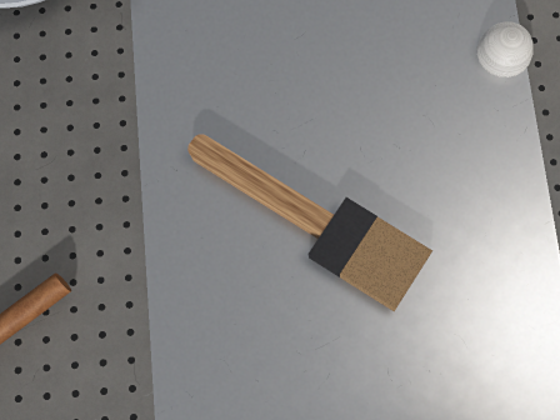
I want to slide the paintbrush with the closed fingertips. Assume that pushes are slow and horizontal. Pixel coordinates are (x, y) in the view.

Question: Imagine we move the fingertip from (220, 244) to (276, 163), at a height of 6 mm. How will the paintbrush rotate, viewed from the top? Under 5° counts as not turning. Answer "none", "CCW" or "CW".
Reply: CW
